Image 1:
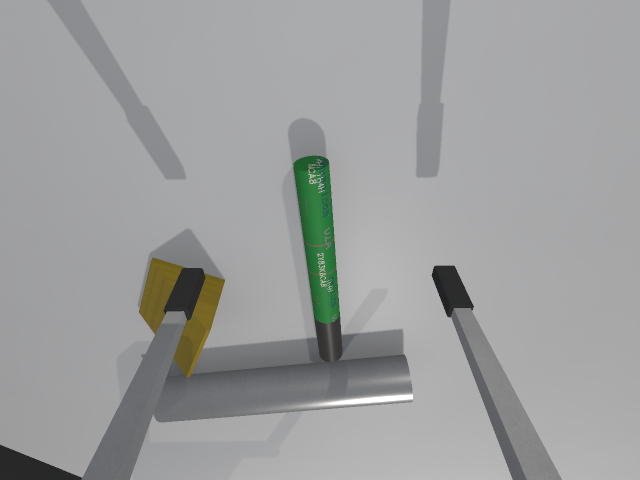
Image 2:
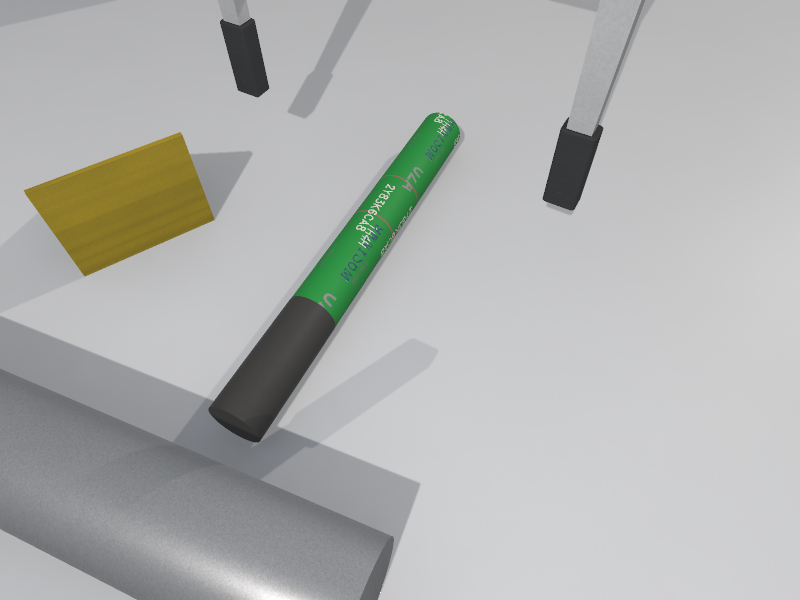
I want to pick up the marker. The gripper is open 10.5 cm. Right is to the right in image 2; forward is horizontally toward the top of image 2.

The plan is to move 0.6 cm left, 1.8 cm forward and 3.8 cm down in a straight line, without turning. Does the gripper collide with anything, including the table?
Yes
